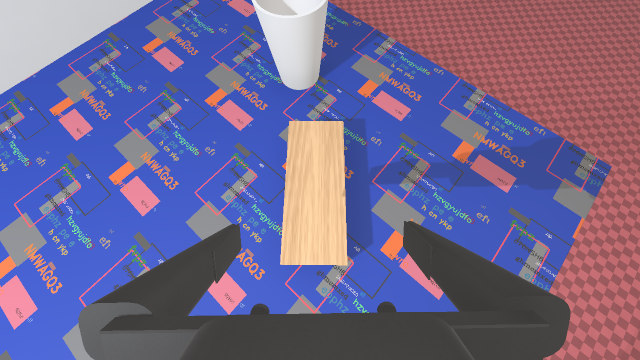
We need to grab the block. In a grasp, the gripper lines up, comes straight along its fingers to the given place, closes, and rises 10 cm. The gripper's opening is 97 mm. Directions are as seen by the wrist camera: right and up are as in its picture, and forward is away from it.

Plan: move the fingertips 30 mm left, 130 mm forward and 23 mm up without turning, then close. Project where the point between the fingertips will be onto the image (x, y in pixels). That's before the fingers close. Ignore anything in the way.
(294, 188)

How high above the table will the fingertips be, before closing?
20 mm

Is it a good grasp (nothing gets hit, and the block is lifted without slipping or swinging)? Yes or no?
No
